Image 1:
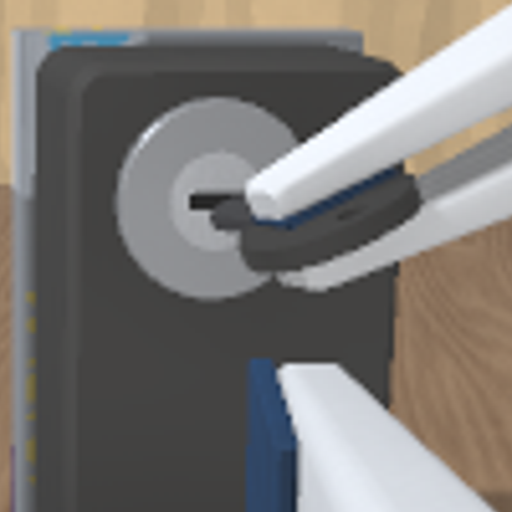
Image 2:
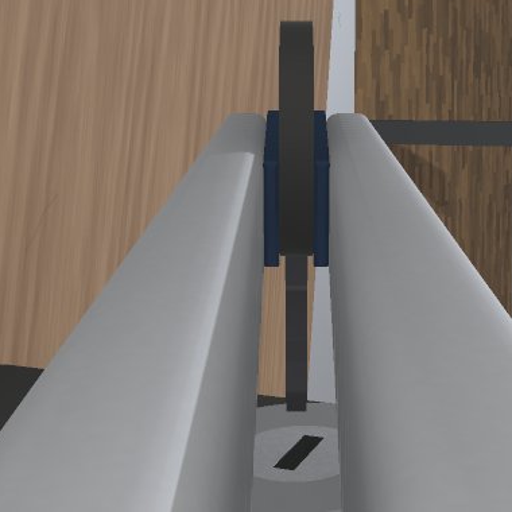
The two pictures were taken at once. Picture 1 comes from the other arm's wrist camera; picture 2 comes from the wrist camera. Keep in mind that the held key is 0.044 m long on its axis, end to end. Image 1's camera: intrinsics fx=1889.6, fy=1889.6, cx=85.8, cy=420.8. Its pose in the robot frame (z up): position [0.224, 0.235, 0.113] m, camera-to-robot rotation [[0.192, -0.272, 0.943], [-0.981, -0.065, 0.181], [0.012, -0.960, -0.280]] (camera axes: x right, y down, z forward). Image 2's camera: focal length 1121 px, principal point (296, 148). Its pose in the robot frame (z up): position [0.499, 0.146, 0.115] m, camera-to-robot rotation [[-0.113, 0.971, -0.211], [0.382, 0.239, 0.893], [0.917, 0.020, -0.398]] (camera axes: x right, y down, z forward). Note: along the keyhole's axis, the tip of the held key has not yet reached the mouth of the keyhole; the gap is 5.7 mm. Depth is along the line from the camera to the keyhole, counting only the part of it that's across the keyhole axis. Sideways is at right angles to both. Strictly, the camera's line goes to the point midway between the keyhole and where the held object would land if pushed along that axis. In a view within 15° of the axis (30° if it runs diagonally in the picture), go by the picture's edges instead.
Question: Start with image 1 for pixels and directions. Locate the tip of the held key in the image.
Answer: (228, 208)

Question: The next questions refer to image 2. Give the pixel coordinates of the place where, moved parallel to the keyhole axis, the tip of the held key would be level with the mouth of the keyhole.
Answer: (298, 452)

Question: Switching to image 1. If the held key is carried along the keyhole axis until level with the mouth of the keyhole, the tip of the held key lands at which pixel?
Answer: (217, 201)

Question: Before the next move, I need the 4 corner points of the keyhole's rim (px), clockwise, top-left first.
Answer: (188, 193), (247, 191), (247, 209), (188, 210)

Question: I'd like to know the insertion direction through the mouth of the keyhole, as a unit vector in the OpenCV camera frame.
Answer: [-0.21, -0.28, 0.94]

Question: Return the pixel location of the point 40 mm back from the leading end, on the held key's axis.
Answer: (357, 225)

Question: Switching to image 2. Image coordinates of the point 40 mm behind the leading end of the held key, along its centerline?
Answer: (296, 65)

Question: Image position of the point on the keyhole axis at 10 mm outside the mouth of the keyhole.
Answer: (295, 369)

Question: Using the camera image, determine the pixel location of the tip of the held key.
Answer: (296, 405)

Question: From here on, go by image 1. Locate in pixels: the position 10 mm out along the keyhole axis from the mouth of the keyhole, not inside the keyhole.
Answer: (237, 212)

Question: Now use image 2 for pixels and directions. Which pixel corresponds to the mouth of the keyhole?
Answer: (299, 452)

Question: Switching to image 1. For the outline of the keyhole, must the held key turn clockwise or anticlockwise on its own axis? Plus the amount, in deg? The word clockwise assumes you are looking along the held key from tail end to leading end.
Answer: clockwise, 23°

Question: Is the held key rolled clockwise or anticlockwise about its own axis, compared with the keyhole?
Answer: anticlockwise

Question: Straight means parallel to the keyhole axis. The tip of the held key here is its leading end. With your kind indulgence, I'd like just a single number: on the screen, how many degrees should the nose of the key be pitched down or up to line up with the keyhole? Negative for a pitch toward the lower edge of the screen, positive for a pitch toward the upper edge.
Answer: +9°

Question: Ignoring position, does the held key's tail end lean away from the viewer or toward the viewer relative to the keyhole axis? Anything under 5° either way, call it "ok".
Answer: ok

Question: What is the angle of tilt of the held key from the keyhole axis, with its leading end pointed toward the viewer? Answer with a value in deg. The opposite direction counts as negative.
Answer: 3

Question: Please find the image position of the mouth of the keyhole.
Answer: (217, 201)

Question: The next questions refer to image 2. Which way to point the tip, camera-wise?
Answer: Toward the camera.
